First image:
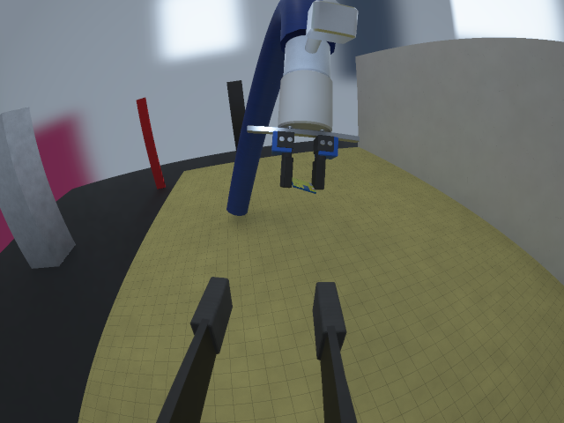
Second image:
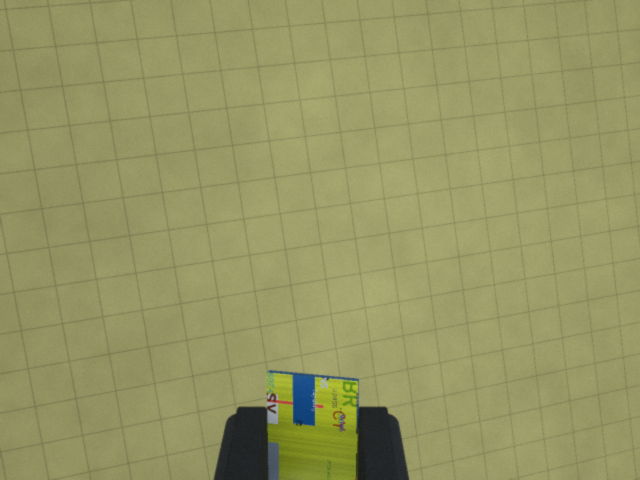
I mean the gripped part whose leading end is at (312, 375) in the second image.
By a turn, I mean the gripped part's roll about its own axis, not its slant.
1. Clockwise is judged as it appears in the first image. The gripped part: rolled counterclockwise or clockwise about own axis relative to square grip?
Clockwise
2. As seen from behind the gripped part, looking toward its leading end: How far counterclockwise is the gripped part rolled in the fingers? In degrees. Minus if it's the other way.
+14
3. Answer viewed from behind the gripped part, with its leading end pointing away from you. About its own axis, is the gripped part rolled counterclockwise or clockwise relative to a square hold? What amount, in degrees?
Counterclockwise, 14°
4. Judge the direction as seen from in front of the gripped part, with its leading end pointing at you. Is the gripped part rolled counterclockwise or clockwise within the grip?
Clockwise
